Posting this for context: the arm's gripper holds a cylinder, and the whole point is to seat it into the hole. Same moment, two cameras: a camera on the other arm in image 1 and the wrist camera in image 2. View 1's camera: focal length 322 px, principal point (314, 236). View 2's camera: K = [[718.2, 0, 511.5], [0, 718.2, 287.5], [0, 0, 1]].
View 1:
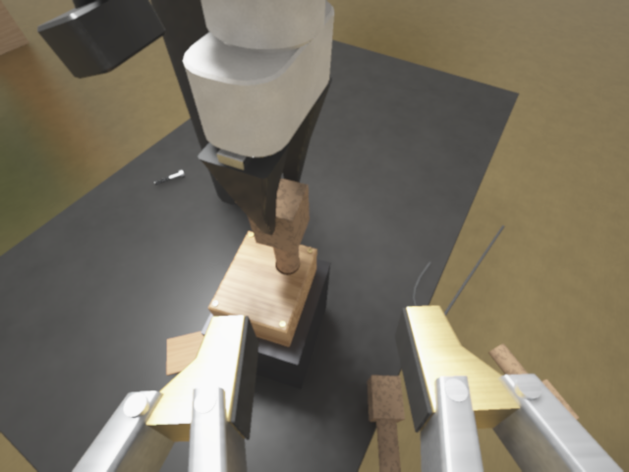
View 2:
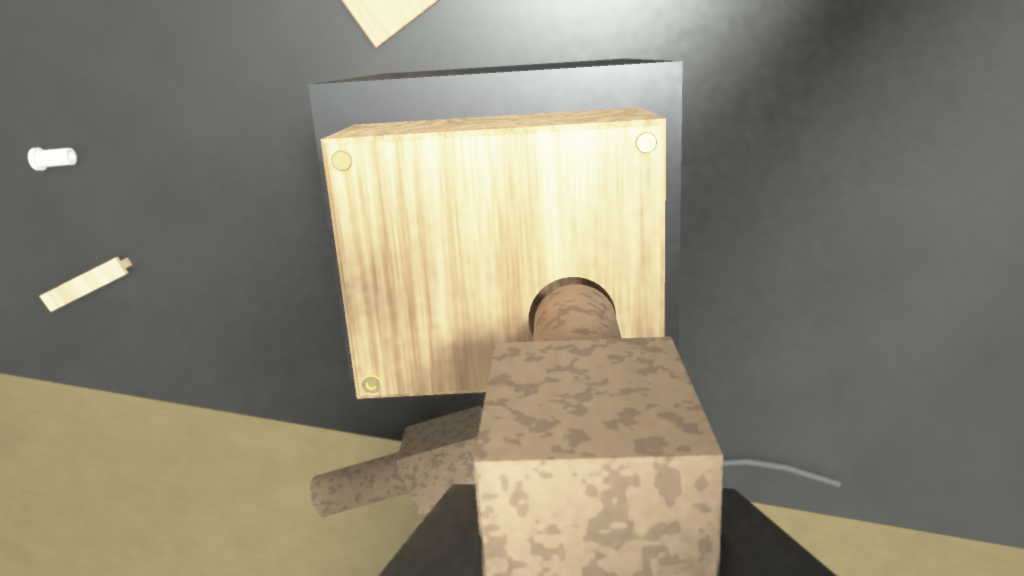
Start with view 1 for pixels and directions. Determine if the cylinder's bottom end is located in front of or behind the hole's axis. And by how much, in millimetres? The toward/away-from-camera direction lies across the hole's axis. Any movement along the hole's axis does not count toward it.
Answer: 0 mm
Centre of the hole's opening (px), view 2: (572, 318)

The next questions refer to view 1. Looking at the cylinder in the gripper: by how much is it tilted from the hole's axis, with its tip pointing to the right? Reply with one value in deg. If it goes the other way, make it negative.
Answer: 1

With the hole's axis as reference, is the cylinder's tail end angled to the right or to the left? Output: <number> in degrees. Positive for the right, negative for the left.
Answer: -1
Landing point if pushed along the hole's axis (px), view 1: (288, 263)
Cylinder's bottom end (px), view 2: (575, 323)

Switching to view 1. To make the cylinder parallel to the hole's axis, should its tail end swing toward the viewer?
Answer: No

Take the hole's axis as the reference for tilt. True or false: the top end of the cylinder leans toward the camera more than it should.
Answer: True
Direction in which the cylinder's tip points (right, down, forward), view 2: [0.05, -0.31, 0.95]
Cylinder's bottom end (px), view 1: (288, 262)
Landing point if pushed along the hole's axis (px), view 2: (574, 320)
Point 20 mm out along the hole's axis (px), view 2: (577, 346)
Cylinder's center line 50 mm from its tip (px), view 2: (583, 406)
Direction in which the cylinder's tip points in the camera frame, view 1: [0.01, 0.55, 0.84]
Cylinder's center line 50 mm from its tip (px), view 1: (283, 234)
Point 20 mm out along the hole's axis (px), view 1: (286, 253)
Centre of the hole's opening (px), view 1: (287, 263)
